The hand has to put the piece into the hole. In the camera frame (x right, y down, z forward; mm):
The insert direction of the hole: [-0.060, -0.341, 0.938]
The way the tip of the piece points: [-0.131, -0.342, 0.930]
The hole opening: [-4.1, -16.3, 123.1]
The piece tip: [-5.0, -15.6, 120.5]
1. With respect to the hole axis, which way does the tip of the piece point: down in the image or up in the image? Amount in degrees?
0°
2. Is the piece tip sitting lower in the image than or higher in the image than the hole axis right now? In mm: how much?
0 mm
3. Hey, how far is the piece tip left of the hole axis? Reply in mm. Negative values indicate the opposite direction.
1
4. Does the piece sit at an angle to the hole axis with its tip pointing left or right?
Left
